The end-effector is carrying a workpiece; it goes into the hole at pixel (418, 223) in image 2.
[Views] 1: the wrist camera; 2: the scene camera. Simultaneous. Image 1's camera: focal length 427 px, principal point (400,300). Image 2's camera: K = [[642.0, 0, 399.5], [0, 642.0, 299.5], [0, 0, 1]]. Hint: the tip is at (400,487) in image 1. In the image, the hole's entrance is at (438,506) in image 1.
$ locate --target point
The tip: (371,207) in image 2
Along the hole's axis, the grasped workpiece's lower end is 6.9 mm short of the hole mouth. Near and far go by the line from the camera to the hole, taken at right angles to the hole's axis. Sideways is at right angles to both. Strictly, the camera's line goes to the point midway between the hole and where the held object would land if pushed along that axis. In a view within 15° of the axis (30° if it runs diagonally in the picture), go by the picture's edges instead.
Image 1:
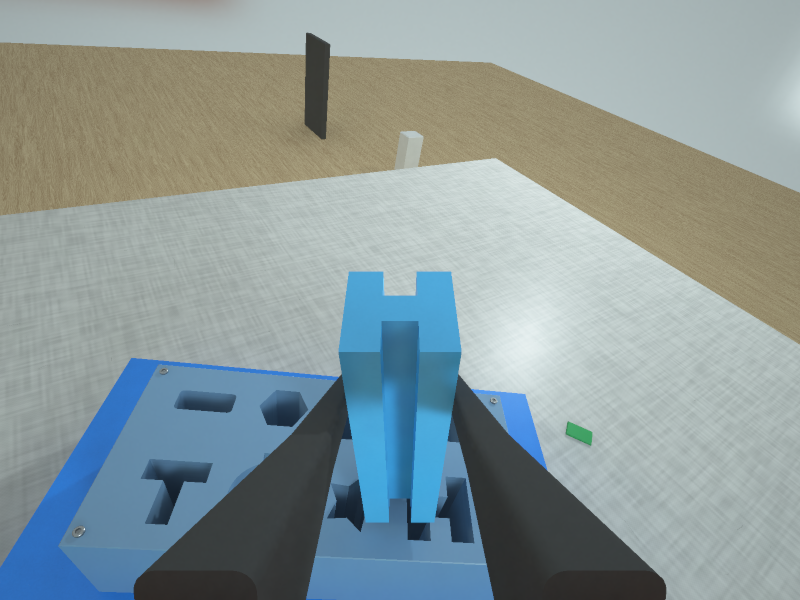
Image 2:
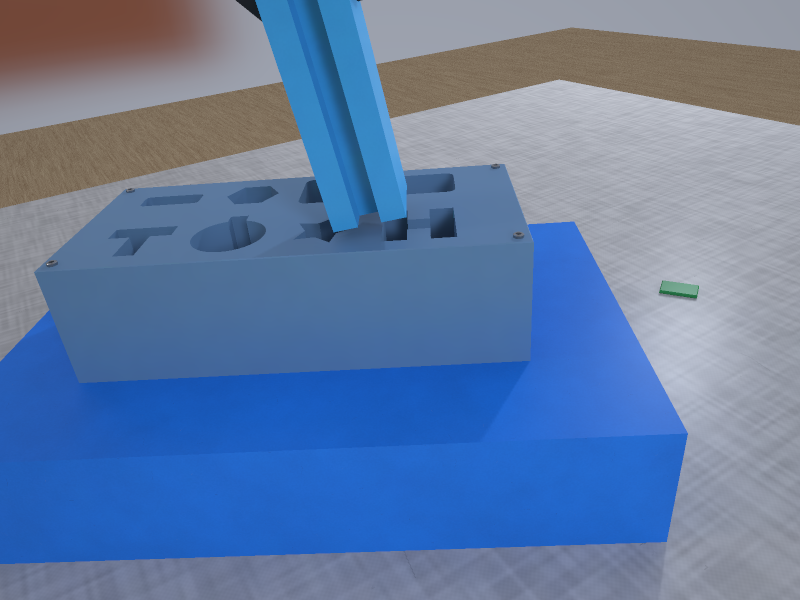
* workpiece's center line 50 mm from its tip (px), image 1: (400,438)
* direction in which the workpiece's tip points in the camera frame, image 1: [0.00, 0.71, 0.70]
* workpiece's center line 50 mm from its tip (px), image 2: (339,99)
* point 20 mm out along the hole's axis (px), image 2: (415,180)
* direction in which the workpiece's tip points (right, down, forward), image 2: [0.23, 0.80, 0.55]
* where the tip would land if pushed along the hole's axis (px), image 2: (373,222)
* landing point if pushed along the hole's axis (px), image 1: (397,494)

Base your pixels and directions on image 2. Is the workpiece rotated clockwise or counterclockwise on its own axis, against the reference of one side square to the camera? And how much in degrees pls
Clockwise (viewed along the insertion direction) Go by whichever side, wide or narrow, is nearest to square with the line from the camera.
clockwise, 10.2 degrees

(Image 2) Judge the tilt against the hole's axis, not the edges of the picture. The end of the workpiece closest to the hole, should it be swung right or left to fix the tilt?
It should be swung left.

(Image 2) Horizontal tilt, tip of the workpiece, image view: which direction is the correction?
Left

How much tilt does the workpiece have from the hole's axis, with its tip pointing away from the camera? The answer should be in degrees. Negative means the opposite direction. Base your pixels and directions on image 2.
3.7

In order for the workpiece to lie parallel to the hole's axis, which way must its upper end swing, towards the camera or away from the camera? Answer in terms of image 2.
away

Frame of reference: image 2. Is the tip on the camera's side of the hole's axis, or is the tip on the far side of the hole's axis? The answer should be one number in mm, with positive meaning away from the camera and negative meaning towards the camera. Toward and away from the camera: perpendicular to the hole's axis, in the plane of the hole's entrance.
6

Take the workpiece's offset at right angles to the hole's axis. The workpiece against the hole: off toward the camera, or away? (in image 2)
away
